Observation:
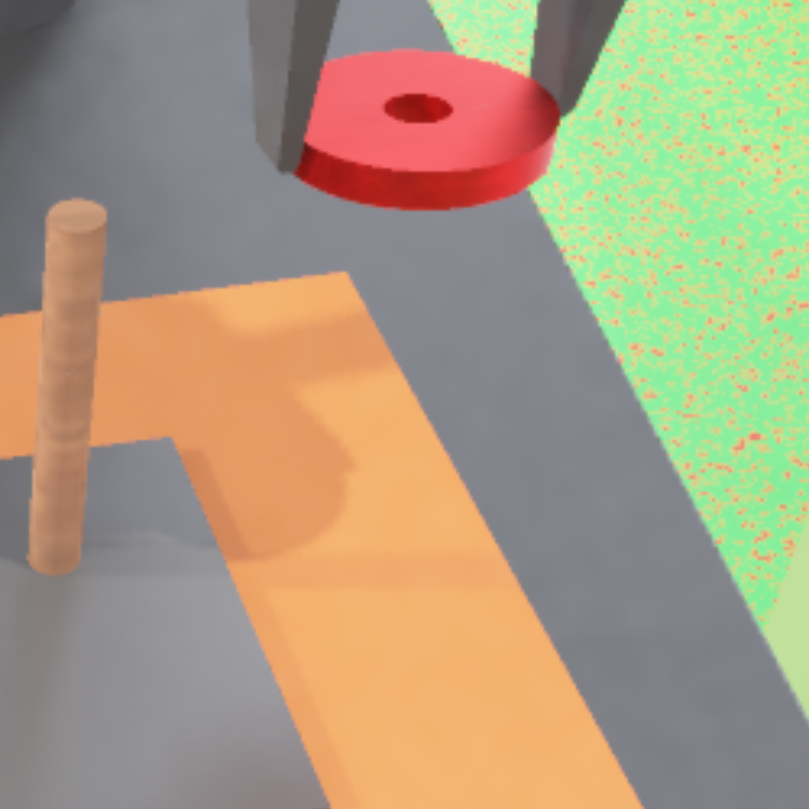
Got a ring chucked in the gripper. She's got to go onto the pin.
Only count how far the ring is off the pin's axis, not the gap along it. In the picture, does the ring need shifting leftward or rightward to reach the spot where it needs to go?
It needs shifting leftward.
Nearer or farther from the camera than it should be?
farther
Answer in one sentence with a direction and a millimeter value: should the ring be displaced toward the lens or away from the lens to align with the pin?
It should be displaced 15 mm toward the lens.
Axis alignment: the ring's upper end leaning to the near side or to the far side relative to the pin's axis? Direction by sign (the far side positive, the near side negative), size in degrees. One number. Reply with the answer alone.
5
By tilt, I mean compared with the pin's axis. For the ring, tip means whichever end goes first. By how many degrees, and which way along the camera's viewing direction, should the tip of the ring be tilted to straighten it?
5° away from the camera
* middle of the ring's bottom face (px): (411, 147)
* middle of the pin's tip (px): (77, 215)
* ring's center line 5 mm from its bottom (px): (417, 111)
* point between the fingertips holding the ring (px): (413, 135)
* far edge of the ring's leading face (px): (412, 89)
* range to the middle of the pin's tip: 33.4 cm
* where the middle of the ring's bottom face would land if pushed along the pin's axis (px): (406, 173)
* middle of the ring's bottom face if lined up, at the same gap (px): (79, 190)
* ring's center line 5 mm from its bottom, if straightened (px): (417, 113)
